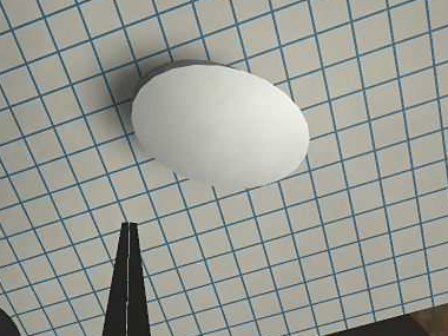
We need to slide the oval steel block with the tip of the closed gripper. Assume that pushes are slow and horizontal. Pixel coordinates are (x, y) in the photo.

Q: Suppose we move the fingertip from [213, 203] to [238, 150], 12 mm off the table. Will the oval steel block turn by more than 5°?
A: Yes
